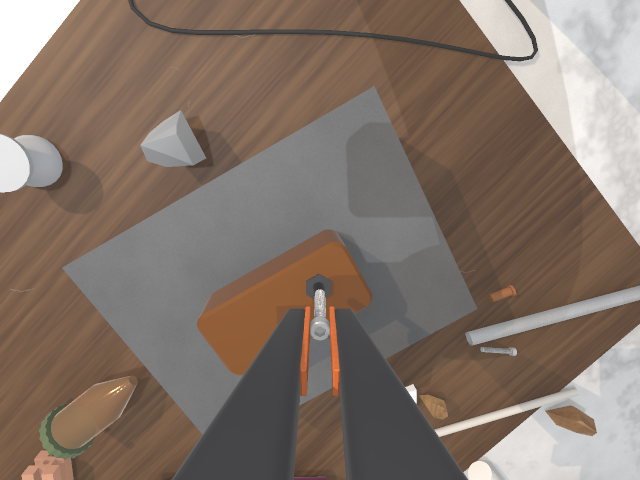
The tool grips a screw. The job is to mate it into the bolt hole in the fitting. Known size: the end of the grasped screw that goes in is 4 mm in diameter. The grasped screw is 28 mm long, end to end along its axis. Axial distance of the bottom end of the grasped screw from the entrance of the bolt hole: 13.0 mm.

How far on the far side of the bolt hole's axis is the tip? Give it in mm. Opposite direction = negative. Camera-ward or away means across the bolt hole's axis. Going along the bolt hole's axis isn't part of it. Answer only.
-3.2
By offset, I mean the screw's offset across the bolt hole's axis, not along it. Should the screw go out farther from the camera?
Yes
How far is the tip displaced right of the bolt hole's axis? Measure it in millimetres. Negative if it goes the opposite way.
-0.1
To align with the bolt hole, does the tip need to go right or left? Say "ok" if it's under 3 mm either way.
ok
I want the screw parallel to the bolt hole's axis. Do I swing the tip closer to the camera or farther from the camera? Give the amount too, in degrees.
Closer, 2°
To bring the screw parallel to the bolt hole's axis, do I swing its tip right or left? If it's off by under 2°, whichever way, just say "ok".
Left
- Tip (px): (319,293)
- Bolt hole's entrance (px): (318,288)
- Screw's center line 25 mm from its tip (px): (319,326)
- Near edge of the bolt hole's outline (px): (317,282)
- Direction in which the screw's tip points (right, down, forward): [0.00, -0.25, 0.97]
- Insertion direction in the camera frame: [-0.10, -0.25, 0.96]
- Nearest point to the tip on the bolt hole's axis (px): (322,301)
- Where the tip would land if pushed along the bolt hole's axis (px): (316,281)
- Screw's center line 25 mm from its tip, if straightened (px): (327,327)
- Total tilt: 6°
